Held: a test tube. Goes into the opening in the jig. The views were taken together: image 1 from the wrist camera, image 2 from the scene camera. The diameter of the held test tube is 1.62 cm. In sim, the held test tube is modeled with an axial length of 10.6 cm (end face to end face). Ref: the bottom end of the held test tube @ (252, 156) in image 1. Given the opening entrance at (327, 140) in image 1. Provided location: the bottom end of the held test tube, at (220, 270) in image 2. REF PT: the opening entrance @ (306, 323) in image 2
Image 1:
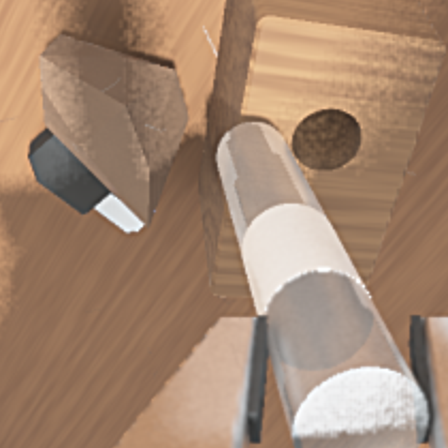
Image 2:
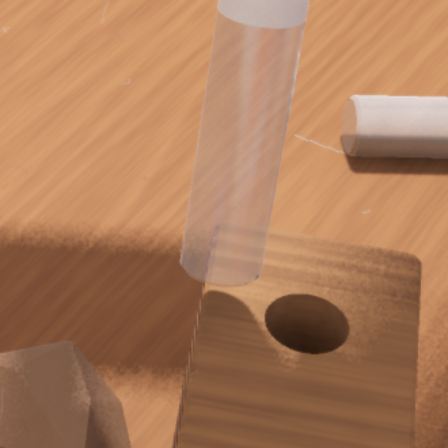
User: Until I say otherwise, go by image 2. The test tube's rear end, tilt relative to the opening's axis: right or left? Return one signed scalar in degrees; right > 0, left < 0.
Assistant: -3
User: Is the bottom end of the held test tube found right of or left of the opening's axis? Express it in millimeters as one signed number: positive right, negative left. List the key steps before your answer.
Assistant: Tip at (220, 270), opening at (306, 323)
Gap along the axis ≈ 10.0 mm
Pushed straight in, it lands at (212, 306)
Its miss has a component of 95.9 px left
Scale that way ≈ 5.0 px/mm
Offset = 95.9 / 5.0 = 19.2 mm
Final answer: -19.2
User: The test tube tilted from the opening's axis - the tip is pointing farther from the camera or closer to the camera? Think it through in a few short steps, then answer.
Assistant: If it were straight, the test tube would be seen about 48° from end-on
It's seen about 64° from end-on
Its rear end leans 64 - 48 = 16° farther from the camera, so its tip points closer to the camera
Final answer: closer
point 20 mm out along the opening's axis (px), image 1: (342, 189)
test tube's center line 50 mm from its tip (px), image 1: (286, 242)
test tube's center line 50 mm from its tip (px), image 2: (259, 28)
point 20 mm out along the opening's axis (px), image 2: (326, 250)
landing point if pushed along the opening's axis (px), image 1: (247, 132)
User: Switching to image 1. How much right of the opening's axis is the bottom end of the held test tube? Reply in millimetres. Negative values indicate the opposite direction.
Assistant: -17.6
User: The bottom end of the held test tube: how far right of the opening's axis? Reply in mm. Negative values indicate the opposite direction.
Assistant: -17.6
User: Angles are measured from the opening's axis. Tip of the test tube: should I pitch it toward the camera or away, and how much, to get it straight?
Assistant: Toward, 15°
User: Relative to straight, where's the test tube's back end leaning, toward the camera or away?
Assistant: It's leaning toward the camera.
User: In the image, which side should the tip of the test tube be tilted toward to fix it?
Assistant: Right
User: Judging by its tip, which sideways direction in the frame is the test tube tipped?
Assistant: Left
